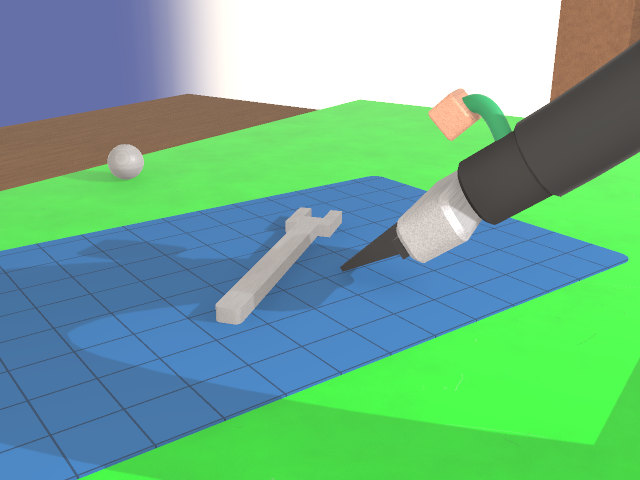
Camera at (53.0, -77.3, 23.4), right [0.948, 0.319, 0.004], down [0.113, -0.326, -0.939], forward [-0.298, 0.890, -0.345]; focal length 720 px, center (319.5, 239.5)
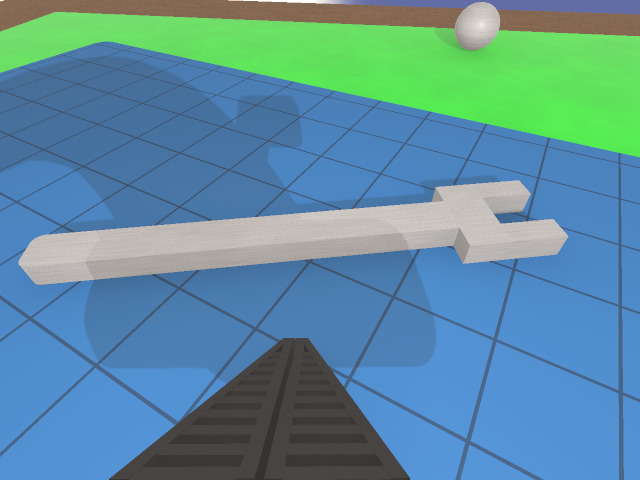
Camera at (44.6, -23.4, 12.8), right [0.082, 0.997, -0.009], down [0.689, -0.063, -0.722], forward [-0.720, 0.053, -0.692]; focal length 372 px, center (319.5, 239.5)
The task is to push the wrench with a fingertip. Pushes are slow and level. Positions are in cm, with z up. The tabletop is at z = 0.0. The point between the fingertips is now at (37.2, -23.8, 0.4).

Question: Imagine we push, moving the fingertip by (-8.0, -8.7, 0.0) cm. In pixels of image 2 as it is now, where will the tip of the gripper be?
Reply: (121, 218)

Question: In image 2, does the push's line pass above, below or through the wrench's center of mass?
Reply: Below it

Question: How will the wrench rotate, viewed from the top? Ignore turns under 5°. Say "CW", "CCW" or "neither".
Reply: CW

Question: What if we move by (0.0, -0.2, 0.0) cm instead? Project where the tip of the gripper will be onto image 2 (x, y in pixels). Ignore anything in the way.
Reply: (291, 343)

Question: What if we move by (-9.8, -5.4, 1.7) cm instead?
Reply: (183, 166)

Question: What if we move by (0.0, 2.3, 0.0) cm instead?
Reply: (356, 338)
